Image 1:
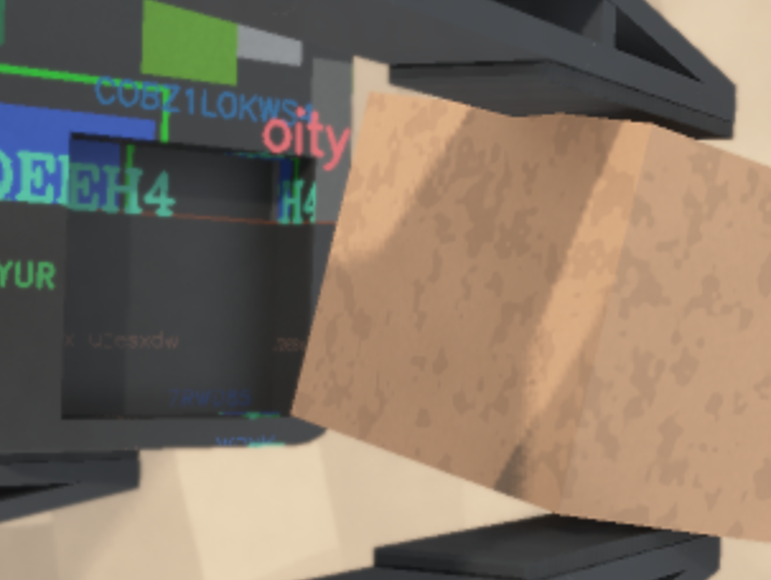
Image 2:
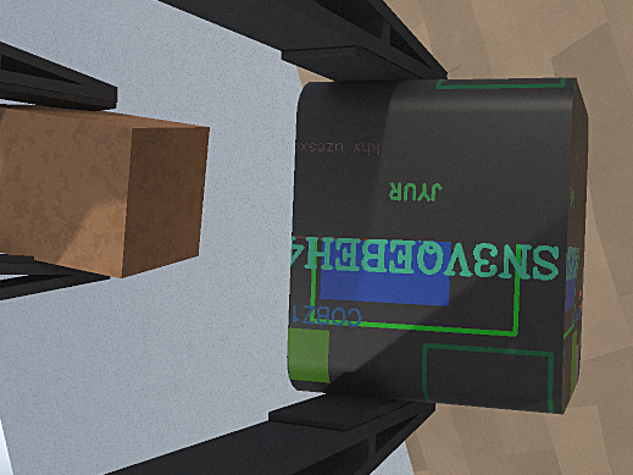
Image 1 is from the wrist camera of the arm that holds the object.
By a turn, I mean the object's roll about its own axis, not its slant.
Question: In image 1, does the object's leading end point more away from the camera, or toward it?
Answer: Away
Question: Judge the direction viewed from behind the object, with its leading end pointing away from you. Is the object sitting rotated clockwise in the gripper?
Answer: Yes
